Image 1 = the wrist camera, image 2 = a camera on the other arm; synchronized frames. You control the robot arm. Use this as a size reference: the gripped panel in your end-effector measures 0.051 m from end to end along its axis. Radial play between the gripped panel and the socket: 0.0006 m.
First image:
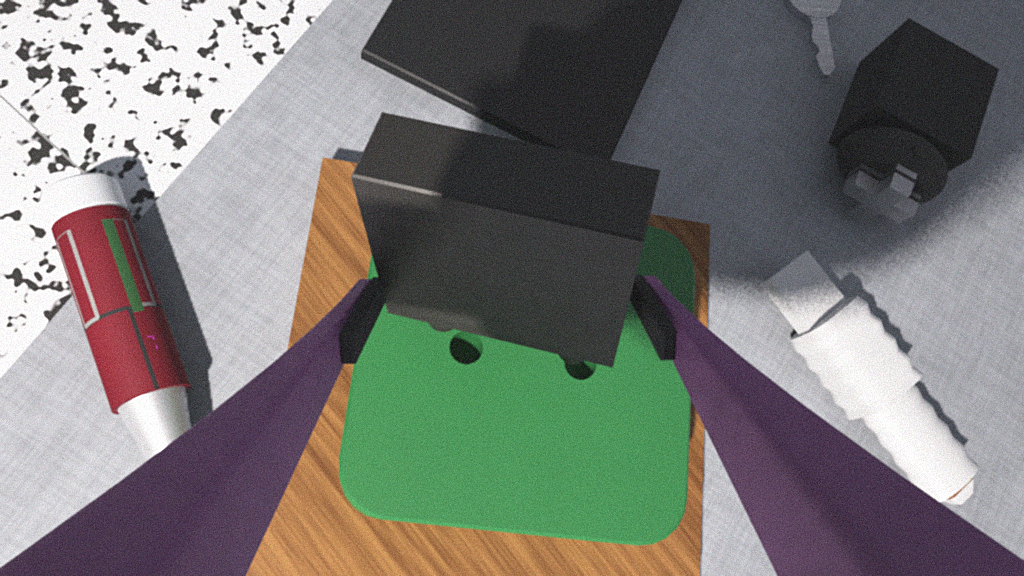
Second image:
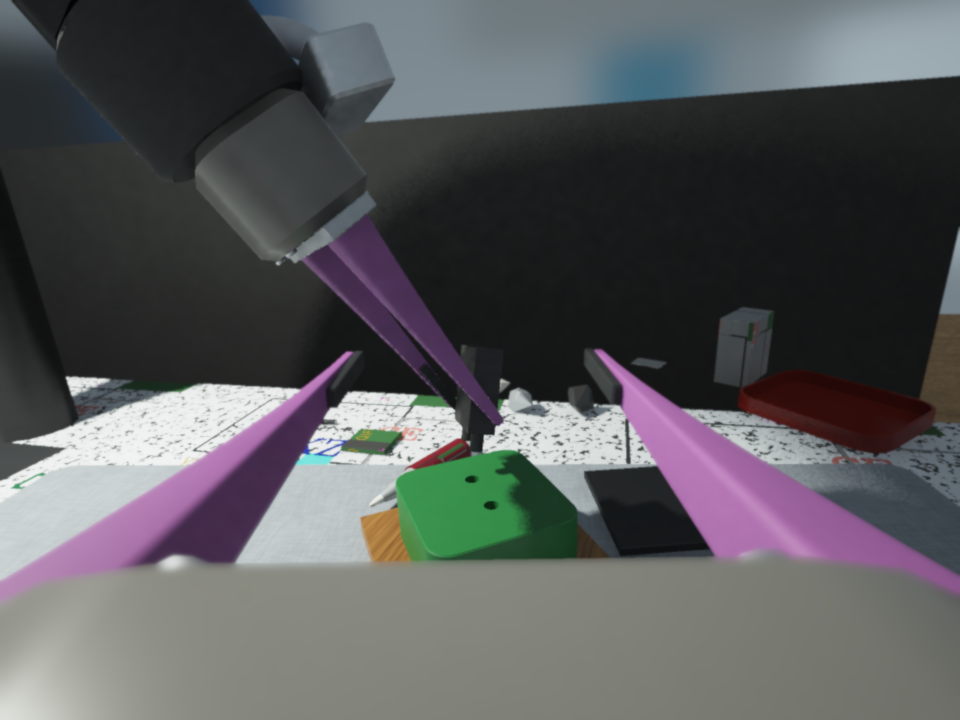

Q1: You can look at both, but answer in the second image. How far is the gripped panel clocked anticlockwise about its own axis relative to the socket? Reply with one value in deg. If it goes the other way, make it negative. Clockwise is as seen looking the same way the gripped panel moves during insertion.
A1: -11
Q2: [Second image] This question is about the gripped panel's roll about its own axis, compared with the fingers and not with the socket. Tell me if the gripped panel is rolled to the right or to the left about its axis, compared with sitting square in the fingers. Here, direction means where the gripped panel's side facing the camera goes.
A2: left
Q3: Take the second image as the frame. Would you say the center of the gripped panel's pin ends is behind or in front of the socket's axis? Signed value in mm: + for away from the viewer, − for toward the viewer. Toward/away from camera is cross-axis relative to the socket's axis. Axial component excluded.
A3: 7.1
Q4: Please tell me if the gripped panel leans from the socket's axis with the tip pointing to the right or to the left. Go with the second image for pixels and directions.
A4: left
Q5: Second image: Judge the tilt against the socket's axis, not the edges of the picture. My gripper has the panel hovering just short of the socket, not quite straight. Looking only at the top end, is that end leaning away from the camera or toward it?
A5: Away from the camera.
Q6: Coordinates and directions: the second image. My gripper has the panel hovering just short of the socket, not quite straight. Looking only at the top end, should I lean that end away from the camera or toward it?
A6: Toward the camera.
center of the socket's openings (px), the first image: (523,355)
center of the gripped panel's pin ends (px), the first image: (507,334)
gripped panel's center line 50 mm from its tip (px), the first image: (506,176)
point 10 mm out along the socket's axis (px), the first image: (533,346)
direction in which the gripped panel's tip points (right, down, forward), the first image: [0.00, 0.51, 0.86]
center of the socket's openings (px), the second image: (481,491)
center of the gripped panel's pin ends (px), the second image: (471,445)
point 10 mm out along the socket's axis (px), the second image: (480,474)
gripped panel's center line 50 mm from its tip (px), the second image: (481,348)
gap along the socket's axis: 23.0 mm
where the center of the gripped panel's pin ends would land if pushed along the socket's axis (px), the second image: (473,484)
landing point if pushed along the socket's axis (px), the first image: (489,356)
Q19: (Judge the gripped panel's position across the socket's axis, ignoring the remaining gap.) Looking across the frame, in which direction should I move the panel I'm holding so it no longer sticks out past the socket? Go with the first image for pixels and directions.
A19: To the right.
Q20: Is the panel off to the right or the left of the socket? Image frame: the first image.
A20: It's off to the left.
